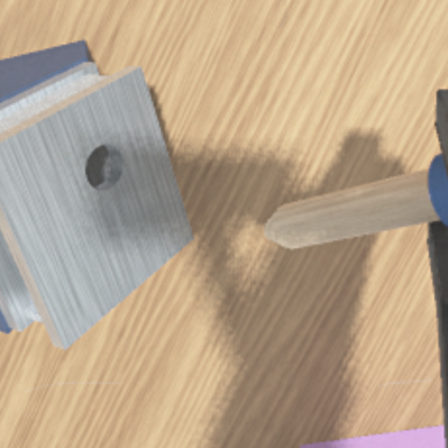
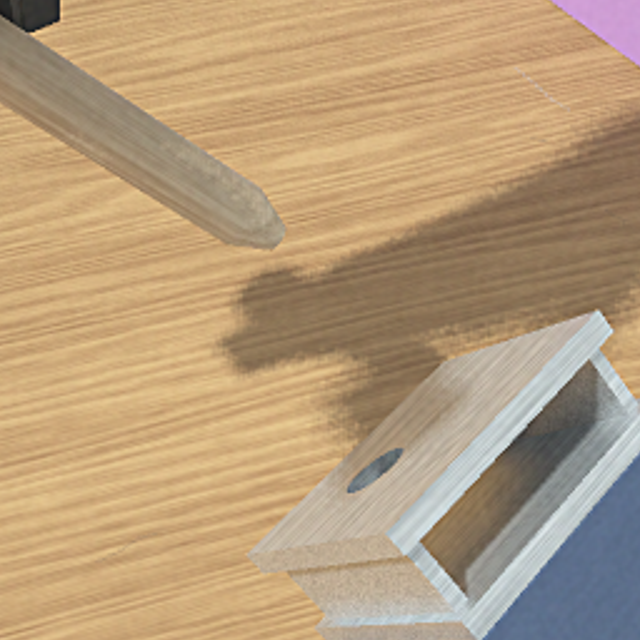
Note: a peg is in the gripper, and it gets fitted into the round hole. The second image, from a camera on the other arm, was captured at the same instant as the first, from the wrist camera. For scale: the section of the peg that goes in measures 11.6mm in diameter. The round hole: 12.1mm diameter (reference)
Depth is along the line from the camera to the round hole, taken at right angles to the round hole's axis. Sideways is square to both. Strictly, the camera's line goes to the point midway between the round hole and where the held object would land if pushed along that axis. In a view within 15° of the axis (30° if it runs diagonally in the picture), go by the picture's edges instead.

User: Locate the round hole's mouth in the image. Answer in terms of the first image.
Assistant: [104, 167]
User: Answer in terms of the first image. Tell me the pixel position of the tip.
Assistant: [270, 230]
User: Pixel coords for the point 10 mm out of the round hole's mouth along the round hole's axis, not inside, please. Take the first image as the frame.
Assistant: [131, 172]
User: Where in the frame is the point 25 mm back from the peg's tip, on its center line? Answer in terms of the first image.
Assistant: [342, 214]
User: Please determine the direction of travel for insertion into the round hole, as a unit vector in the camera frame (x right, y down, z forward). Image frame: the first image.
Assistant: [-0.86, -0.11, 0.50]
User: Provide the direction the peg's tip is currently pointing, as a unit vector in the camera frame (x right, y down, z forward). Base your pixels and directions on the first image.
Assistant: [-0.76, 0.23, 0.61]
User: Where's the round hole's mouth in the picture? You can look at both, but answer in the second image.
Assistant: [374, 470]
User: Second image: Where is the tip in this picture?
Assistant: [278, 239]
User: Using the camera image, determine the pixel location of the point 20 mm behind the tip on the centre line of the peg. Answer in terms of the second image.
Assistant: [173, 171]
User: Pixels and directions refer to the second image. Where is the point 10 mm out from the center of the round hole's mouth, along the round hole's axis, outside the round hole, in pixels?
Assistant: [336, 425]
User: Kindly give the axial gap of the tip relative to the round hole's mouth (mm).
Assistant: 37.3
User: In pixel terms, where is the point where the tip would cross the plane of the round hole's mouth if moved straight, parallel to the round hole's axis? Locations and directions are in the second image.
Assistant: [411, 403]
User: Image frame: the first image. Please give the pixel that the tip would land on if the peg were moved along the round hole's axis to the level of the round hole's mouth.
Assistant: [167, 208]
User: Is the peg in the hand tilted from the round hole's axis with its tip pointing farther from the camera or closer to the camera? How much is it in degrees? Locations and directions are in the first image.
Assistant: 13° farther
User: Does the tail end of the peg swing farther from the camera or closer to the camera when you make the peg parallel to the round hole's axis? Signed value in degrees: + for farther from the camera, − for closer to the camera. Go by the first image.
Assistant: 13
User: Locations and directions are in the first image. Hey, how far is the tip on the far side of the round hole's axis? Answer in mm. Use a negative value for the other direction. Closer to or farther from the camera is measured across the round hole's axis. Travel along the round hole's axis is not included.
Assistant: 25.9
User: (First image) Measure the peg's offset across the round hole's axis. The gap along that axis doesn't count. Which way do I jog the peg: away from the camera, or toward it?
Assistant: toward
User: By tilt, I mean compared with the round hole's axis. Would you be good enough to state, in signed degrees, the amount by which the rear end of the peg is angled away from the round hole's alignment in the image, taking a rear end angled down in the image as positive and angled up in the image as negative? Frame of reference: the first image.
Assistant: -17°
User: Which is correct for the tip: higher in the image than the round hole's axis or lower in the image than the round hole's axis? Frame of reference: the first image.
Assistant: lower
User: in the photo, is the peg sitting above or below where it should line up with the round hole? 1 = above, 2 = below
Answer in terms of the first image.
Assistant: 2
